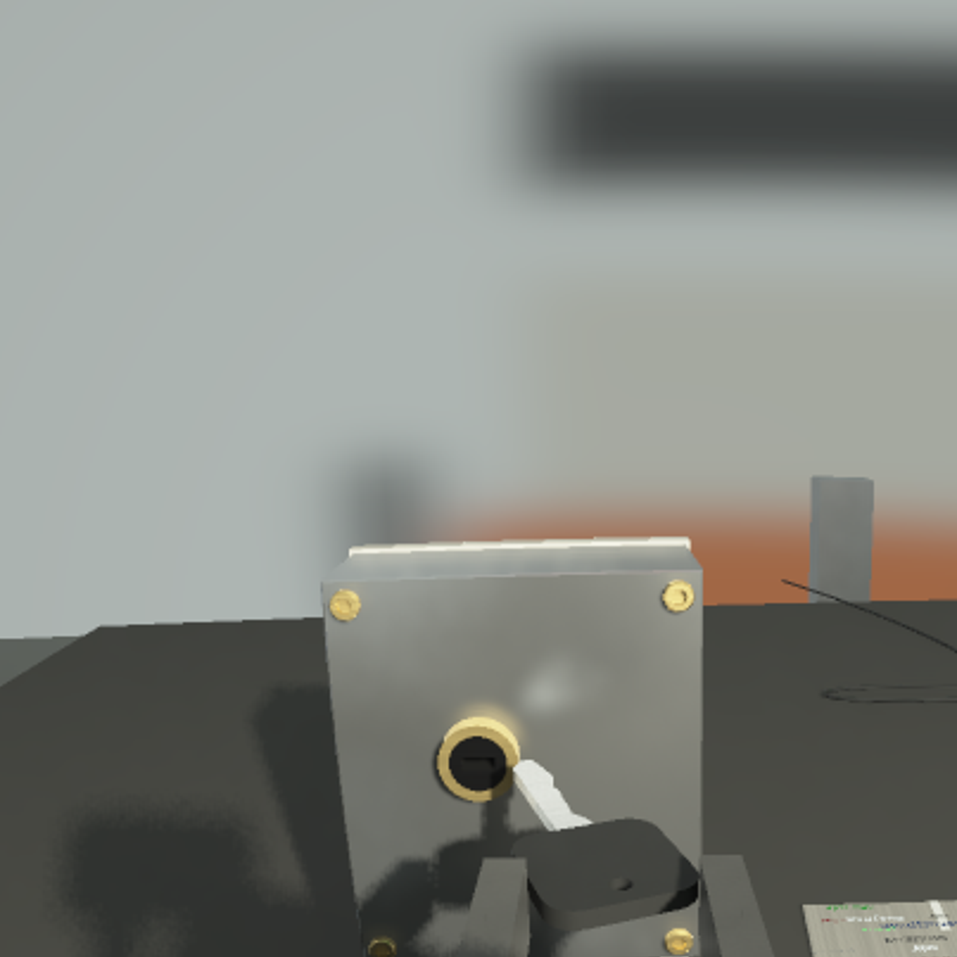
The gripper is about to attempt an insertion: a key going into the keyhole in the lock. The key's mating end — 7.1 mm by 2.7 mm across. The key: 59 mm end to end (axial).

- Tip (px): (526, 766)
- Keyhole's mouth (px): (478, 764)
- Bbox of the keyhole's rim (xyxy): [460, 757, 495, 771]
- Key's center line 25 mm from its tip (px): (564, 818)
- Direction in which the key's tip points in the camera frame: [-0.41, -0.29, 0.87]
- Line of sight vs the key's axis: 29°
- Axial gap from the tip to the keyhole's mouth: 0.0125 m
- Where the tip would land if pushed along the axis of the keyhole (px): (528, 745)
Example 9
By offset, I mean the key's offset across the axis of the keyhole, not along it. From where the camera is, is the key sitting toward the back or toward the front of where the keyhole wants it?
front
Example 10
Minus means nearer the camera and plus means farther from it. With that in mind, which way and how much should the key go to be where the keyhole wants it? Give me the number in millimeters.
+6.3 mm
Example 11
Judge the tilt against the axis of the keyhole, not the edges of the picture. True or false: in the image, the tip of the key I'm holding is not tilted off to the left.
False
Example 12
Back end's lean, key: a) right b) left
a
